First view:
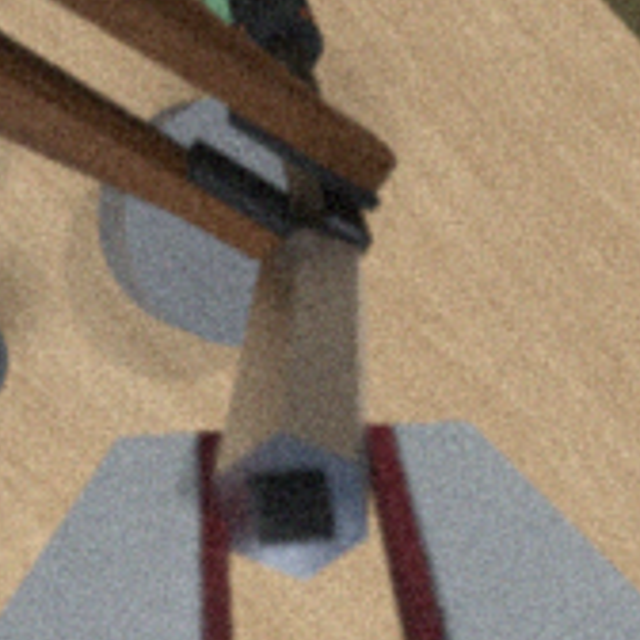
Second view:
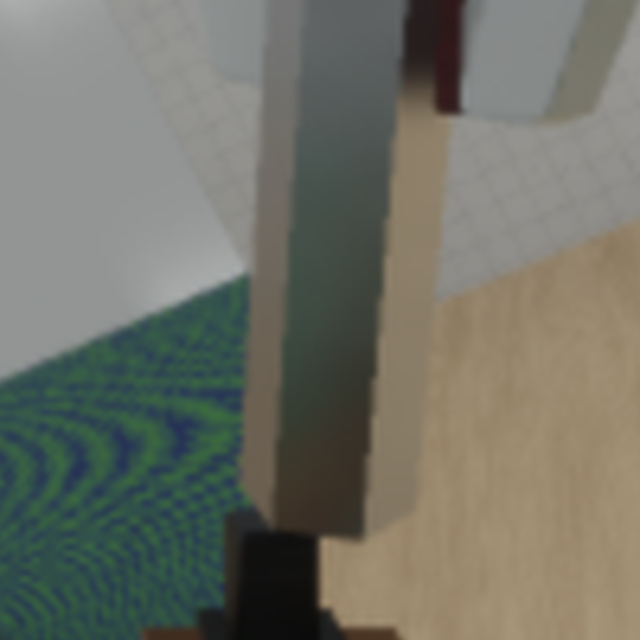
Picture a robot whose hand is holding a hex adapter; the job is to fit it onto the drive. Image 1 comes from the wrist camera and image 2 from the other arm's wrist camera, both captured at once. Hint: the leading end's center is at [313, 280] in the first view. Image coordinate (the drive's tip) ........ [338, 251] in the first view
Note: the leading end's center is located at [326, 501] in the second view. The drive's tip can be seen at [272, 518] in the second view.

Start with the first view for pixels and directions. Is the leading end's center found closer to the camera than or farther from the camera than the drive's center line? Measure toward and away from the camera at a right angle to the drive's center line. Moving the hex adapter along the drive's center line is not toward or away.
farther
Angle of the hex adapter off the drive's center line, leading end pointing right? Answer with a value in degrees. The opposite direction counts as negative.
7
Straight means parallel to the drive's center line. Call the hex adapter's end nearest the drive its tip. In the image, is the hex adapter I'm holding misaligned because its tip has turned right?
Yes
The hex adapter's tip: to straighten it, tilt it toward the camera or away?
Toward, by 7°.
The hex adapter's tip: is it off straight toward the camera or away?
Away, by 7°.
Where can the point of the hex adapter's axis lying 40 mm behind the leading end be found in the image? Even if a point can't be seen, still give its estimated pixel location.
[294, 473]
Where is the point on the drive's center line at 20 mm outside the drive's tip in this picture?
[365, 345]
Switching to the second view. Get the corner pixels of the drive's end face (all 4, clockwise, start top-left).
[232, 508], [299, 506], [314, 529], [245, 531]
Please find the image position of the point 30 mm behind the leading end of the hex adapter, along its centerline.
[353, 126]
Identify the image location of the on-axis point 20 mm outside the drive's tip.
[277, 263]
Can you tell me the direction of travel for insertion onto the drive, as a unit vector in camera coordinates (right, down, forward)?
[0.00, 0.99, 0.15]
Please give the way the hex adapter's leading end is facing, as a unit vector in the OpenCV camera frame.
[-0.01, 0.94, 0.33]
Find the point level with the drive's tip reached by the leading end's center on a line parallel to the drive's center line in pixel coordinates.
[326, 523]
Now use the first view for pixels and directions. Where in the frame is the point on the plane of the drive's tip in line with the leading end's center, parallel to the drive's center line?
[311, 272]
